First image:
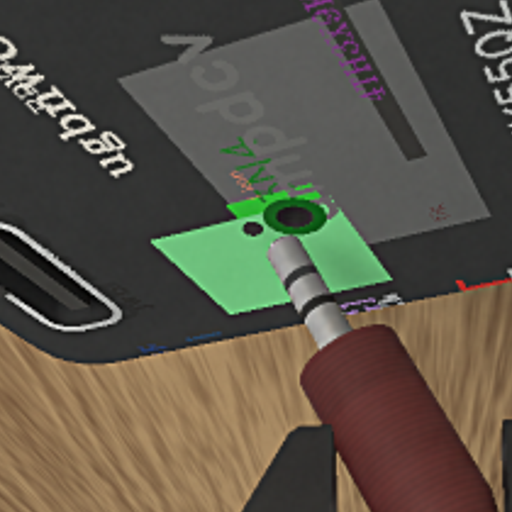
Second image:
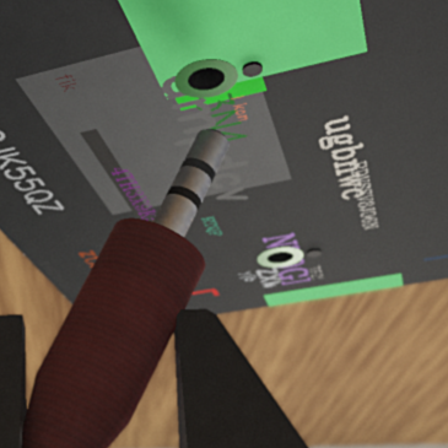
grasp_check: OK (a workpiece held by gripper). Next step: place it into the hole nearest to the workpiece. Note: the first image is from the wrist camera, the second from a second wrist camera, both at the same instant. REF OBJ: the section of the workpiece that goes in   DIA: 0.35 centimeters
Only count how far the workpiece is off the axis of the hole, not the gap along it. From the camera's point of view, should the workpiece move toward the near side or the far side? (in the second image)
Toward the near side.

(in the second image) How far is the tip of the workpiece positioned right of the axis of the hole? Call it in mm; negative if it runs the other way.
0

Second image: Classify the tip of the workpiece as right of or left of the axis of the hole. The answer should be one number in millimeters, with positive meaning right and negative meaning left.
0
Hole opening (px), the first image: (294, 216)
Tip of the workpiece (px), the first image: (281, 244)
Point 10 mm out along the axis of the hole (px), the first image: (293, 305)
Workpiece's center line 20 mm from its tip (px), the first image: (379, 413)
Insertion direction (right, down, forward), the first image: [-0.01, -0.93, 0.38]
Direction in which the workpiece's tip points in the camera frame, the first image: [-0.46, -0.81, 0.37]
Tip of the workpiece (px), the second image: (215, 136)
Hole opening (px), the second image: (206, 78)
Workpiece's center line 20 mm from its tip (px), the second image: (133, 299)
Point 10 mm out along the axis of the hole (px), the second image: (213, 163)
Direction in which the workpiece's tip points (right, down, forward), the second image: [0.45, -0.84, 0.30]
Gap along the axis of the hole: 5 mm
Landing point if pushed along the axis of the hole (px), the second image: (212, 95)
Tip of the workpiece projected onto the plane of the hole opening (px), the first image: (282, 199)

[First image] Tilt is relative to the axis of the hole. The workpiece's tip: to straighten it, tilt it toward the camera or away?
Toward, by 5°.
